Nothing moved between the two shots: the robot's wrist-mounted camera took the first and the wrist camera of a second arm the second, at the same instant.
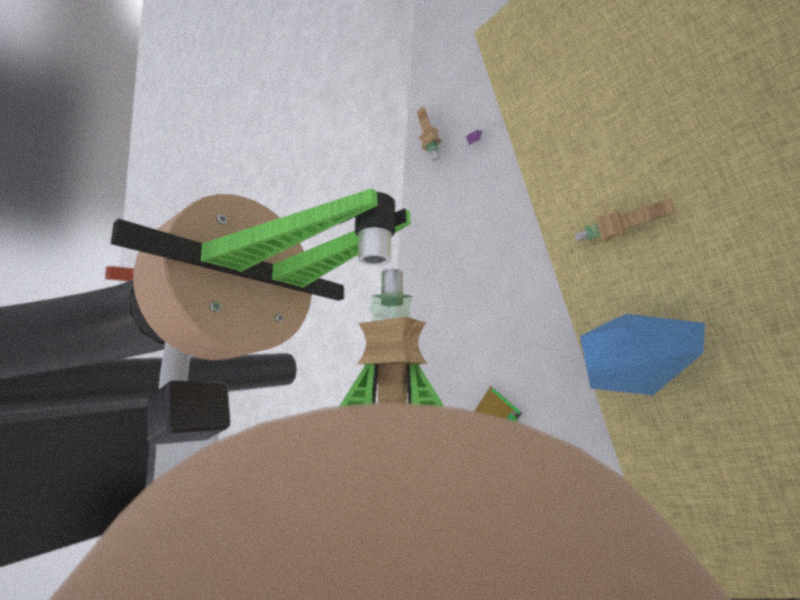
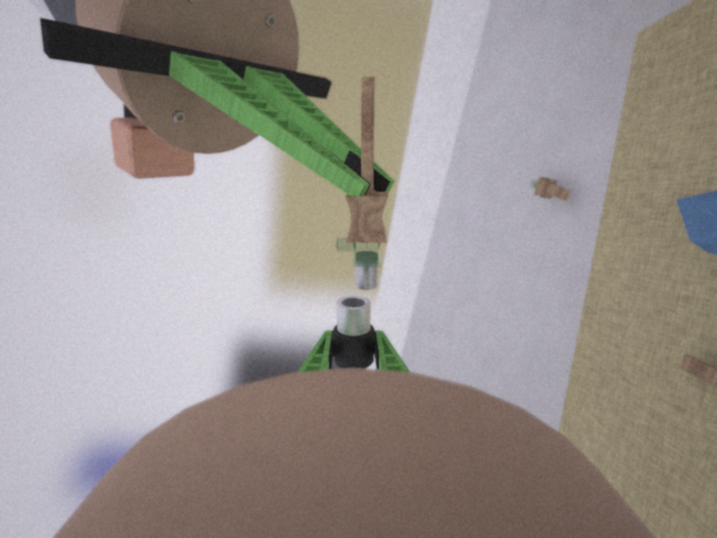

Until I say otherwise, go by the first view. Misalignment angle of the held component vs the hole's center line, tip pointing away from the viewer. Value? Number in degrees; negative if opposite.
0
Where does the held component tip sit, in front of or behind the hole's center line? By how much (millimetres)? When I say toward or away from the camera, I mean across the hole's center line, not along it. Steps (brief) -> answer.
The first view: tip at [392, 271], hole at [374, 260]
The second view: tip at [366, 286], hole at [353, 301]
Let g be the gap along the axis, d the offset away from the first view's camera, and s the offset to the right in the first view
s ≈ 6.5 mm
In the first view it looks 4.1 mm out along the axis: 0.94 g + 0.33 d - 0.01 s = 4.1
In the second view it looks 4.7 mm across the axis (right is positive): 0.76 d + 0.65 s = 4.7
Solving: g = 4.2 mm, d = 0.6 mm
Answer: behind, 0.6 mm
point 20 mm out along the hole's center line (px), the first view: [373, 313]
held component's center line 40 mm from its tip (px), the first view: [391, 383]
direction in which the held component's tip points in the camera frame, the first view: [0.00, -0.97, 0.24]
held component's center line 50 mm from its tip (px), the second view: [367, 139]
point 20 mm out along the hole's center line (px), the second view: [353, 247]
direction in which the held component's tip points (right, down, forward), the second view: [0.00, 0.95, 0.32]
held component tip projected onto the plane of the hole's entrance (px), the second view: [366, 296]
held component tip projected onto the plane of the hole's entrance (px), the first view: [392, 260]
